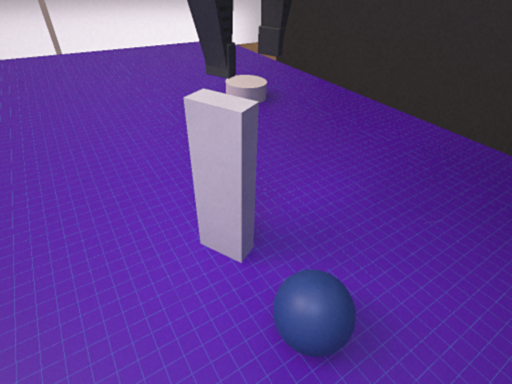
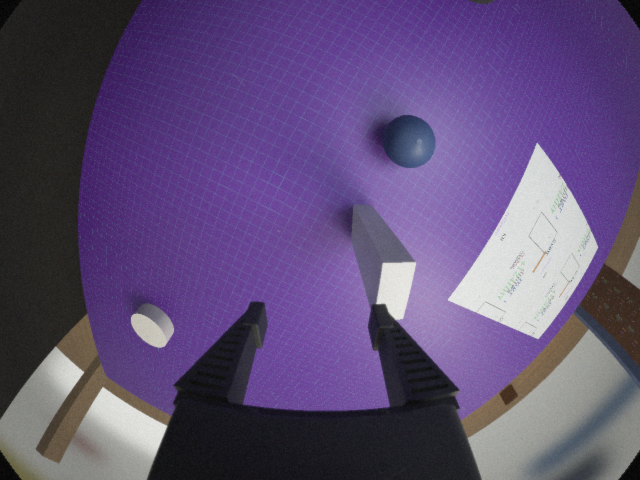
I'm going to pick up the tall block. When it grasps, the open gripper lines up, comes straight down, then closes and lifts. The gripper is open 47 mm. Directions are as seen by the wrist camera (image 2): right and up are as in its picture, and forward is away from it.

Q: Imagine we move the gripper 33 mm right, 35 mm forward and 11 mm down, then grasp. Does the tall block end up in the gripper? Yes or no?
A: No

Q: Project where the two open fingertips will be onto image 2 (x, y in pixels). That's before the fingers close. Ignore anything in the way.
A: (334, 314) and (408, 312)

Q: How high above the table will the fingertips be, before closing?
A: 86 mm
